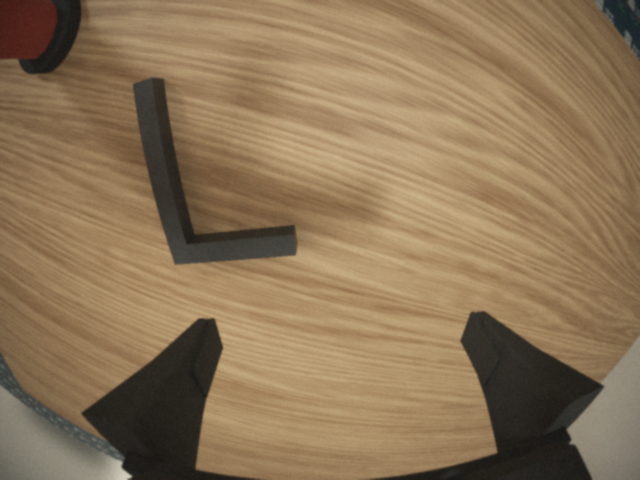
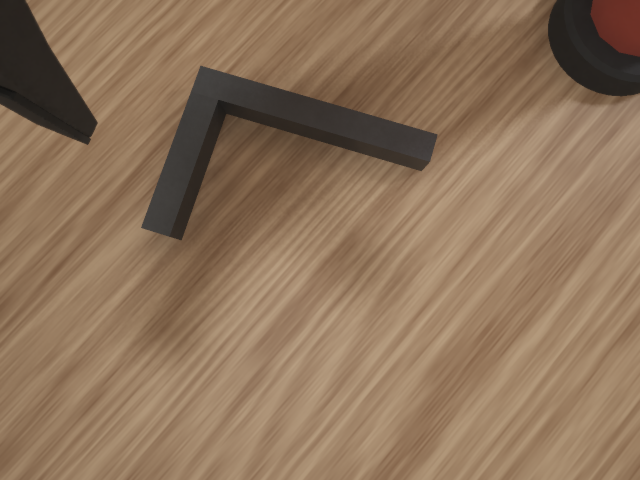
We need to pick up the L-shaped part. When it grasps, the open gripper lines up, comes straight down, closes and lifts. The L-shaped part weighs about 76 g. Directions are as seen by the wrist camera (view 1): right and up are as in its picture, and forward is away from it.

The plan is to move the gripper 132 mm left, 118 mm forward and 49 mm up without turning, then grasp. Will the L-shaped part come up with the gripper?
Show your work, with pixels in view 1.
Open fingertips: (129, 225) and (227, 222)
Their height above the table: 11 mm
Way in: clear.
The fingers overlap it by 9 mm from their tips.
Width at the pads: 18 mm
Once gripped, the pads press on it head-on.
Weight: about 76 g
Center of mass: (192, 200), 27 mm horizontally from the middle of where it's gripped
The pads can hold that.
Answer: Yes.

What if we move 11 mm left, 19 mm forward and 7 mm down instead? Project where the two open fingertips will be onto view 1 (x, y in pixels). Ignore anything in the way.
(212, 333) and (423, 331)

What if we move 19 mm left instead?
(177, 329) and (422, 330)

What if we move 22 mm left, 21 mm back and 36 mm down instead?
(160, 428) and (421, 438)

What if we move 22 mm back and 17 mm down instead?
(203, 399) and (486, 387)

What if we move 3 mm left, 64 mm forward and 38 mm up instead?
(249, 236) and (413, 235)

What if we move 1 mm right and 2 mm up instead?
(221, 329) and (467, 322)

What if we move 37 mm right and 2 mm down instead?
(314, 342) and (530, 322)

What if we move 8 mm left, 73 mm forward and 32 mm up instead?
(245, 246) and (401, 245)
